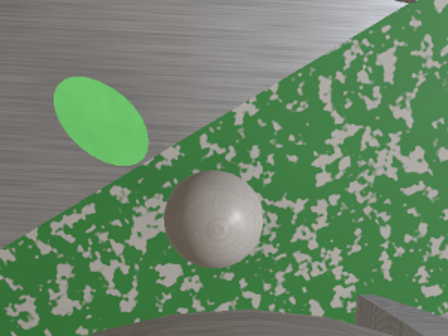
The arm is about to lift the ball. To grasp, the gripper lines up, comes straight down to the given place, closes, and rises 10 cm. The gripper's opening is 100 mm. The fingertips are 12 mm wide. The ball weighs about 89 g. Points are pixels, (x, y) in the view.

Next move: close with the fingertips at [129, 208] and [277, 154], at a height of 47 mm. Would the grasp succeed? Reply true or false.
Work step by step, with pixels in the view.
Way in: clear.
The fingers overlap it by 9 mm from their tips.
They meet a corner or a slope.
That's too steep for friction to hold.
Answer: false
